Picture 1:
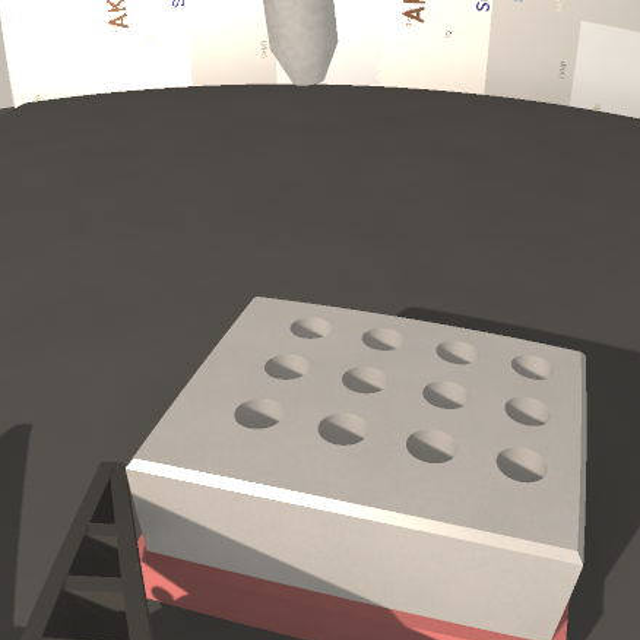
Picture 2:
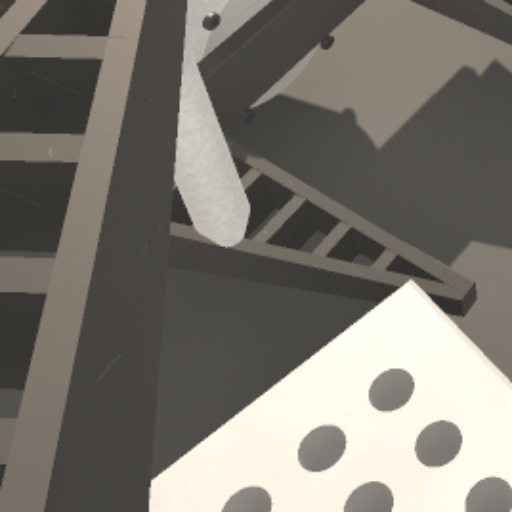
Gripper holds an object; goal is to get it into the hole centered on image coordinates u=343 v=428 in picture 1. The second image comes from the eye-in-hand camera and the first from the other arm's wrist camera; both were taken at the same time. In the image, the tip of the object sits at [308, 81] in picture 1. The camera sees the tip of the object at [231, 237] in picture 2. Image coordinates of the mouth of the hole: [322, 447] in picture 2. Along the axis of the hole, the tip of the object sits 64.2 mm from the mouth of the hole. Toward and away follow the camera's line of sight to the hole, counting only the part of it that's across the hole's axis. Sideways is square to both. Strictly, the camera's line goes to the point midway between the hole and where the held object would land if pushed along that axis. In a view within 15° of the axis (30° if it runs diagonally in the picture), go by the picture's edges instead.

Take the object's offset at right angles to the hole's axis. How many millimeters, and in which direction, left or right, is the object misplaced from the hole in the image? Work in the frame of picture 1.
6 mm, left

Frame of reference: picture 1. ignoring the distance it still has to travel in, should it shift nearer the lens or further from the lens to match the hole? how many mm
further from the lens, 6 mm

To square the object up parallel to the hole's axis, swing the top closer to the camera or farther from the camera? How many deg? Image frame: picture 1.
5° farther

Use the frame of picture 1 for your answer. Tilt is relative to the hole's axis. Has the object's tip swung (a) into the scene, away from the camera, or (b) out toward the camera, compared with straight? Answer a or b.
a

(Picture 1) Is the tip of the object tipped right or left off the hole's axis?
Right

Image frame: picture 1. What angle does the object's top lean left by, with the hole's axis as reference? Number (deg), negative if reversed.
6
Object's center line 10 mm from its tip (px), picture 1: [299, 10]
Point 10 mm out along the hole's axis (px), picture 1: [344, 384]
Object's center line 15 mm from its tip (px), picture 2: [205, 174]
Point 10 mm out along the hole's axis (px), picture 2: [310, 426]
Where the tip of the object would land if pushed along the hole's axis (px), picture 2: [318, 408]
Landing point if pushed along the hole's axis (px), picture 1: [311, 450]
